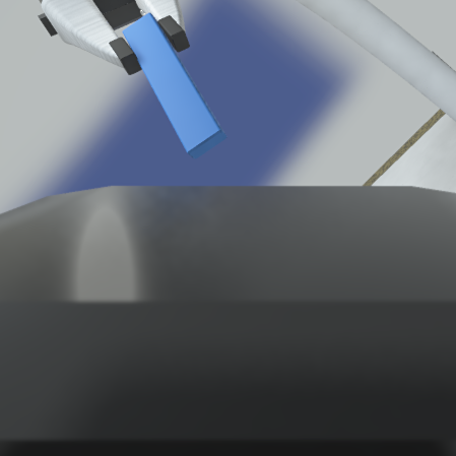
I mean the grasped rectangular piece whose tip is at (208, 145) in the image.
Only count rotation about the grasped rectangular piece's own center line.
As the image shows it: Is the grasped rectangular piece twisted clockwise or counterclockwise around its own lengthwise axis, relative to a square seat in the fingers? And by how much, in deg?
16° counterclockwise

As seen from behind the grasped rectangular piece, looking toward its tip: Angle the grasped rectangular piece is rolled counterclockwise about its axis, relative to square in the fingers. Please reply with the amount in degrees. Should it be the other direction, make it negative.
-16

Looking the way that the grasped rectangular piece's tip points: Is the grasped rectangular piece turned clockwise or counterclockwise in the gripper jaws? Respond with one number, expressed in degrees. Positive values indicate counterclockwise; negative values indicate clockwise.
-16
